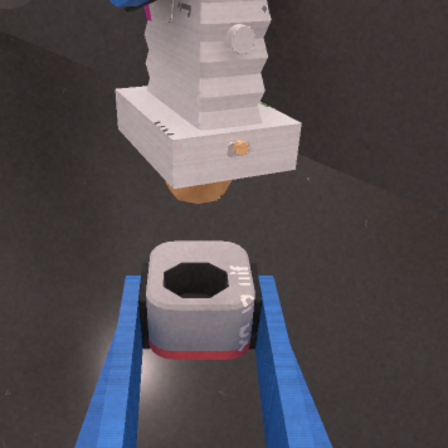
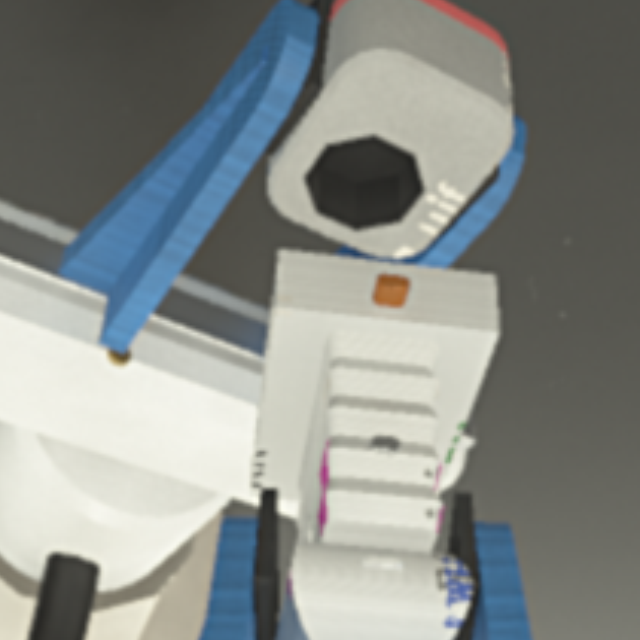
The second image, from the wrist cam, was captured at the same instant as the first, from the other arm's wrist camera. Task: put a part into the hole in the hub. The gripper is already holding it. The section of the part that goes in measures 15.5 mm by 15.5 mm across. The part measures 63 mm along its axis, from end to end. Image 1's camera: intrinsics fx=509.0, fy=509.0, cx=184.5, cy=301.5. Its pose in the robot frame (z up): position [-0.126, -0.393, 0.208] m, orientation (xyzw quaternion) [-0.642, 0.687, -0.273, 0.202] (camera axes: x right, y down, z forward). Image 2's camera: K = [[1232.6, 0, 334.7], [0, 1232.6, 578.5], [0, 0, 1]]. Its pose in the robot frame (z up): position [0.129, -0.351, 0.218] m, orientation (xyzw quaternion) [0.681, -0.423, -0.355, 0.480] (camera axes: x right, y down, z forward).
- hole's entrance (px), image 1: (195, 279)
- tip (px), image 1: (197, 192)
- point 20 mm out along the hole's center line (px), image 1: (196, 215)
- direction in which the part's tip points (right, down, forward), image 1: [0.00, 0.81, 0.59]
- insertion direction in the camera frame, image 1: [0.00, 0.81, 0.59]
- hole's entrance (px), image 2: (364, 185)
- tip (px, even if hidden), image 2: (363, 308)
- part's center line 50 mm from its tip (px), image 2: (360, 597)
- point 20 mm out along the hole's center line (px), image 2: (363, 275)
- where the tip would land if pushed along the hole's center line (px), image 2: (365, 185)
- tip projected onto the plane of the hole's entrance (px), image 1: (196, 279)
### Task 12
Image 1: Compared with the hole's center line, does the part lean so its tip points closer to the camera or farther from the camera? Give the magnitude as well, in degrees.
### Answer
0°
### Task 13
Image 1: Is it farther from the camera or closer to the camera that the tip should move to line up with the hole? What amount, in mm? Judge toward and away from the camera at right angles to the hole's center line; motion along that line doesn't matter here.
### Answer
farther, 0.1 mm
